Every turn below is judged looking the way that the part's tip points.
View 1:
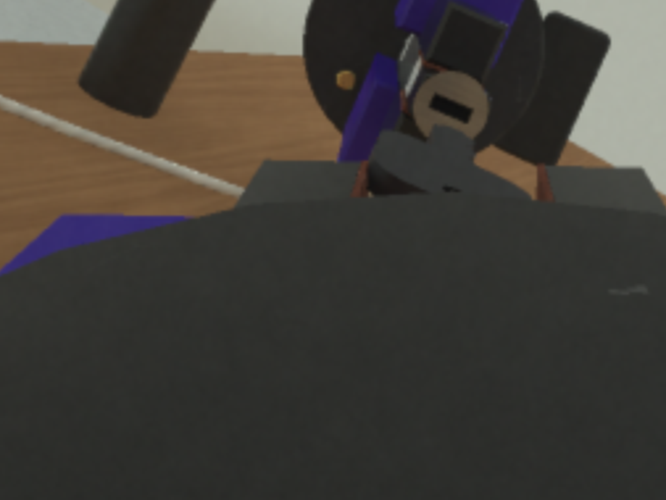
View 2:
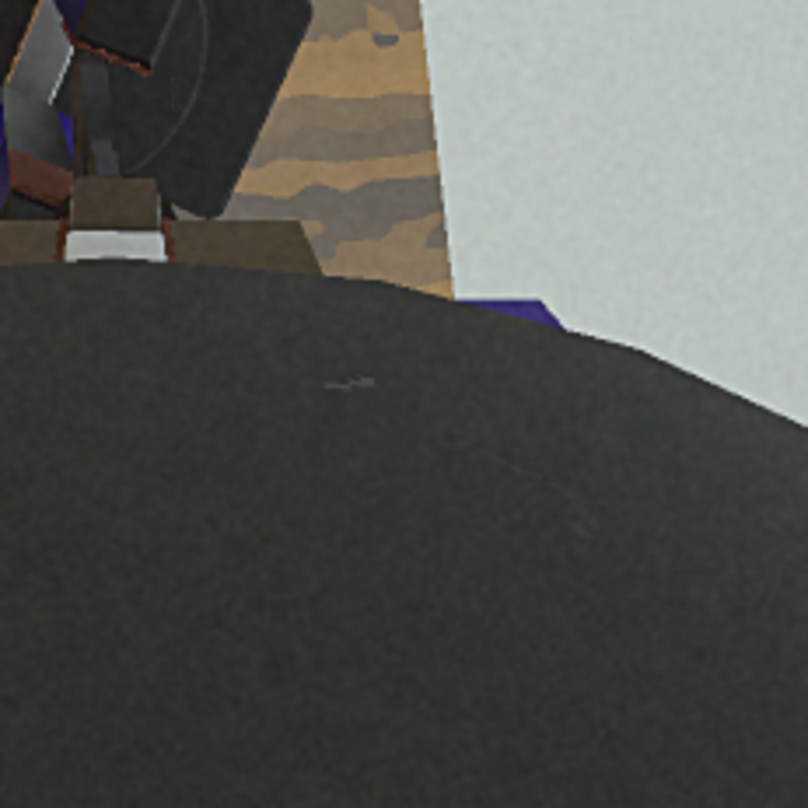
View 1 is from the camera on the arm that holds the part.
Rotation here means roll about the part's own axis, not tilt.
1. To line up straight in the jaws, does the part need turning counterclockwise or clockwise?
Counterclockwise

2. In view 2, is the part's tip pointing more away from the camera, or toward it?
Toward
